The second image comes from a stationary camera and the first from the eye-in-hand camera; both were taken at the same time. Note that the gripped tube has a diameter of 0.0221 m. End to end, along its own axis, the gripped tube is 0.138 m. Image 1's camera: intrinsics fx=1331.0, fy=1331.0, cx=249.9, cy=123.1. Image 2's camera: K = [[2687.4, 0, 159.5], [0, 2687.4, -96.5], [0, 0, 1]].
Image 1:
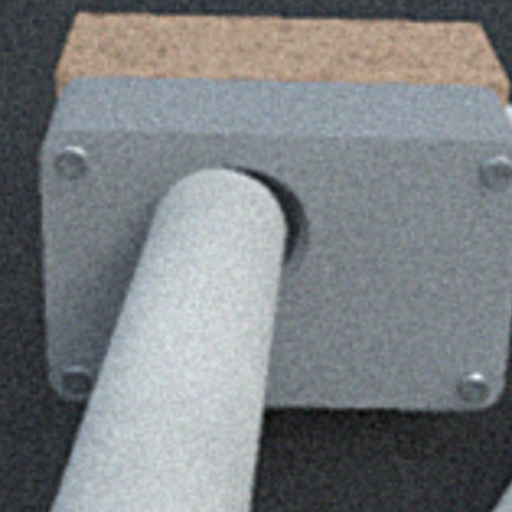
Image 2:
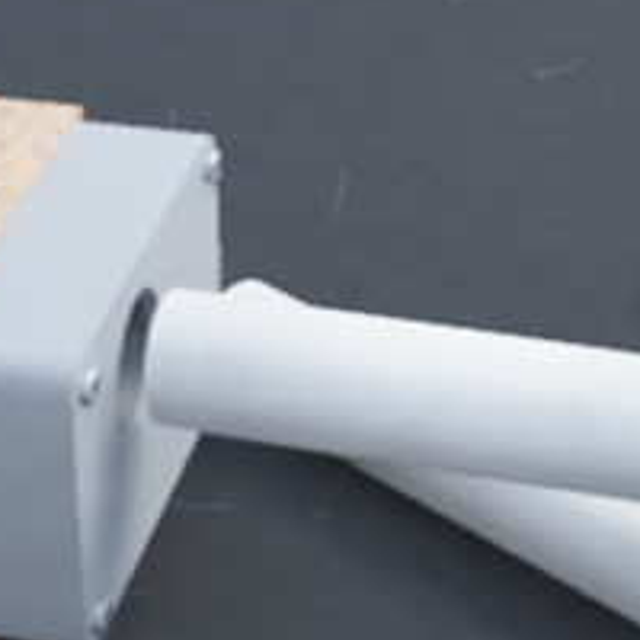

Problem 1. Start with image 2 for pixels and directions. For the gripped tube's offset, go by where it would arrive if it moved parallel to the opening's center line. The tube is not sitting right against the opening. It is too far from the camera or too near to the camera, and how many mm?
Too near to the camera, by 4.6 mm.
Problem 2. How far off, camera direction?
4.6 mm too close to the camera.
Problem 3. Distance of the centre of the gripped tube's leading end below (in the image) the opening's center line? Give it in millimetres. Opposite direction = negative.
-1.9
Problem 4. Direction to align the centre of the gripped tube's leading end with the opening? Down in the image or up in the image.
Down
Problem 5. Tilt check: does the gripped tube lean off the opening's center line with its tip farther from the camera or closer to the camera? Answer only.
Farther
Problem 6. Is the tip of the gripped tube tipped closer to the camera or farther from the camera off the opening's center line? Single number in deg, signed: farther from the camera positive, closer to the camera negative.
5
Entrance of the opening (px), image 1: [235, 235]
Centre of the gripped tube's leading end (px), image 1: [219, 229]
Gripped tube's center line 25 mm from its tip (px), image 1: [202, 302]
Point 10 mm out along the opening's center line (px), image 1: [235, 263]
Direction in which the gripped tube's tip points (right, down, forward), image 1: [0.08, -0.36, 0.93]
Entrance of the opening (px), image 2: [139, 364]
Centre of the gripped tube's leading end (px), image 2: [168, 356]
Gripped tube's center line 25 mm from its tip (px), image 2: [314, 379]
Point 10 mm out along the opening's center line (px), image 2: [197, 372]
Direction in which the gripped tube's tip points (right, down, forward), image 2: [-0.93, -0.08, 0.35]
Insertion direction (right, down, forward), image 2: [-0.96, -0.08, 0.27]
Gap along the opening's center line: 6.0 mm
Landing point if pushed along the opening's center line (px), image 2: [133, 352]
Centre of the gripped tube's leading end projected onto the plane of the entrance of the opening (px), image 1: [220, 213]
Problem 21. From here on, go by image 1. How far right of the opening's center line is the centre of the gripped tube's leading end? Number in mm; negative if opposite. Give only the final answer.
-2.8
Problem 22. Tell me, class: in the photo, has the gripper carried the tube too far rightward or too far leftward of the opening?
It has carried it too far leftward.
